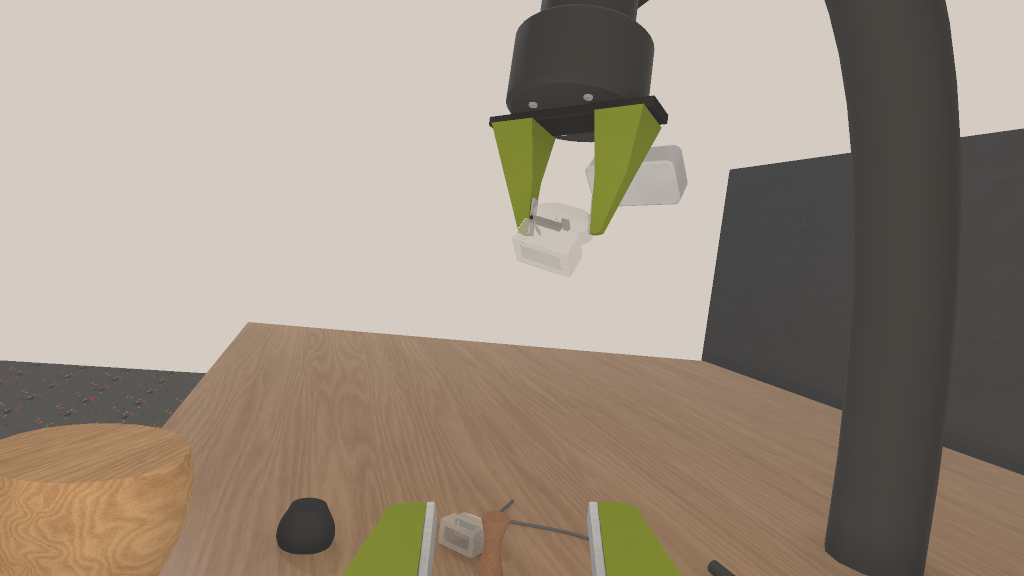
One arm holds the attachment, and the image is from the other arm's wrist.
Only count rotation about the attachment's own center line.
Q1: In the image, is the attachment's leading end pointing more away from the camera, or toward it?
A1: Toward
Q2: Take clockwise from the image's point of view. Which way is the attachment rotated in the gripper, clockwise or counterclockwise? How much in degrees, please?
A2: Clockwise, 15°
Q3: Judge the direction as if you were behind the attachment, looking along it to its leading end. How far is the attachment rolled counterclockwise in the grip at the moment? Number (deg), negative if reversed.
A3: 15
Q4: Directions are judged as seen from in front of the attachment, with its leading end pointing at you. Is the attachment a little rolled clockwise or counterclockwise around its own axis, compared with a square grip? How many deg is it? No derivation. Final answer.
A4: Clockwise, 15°
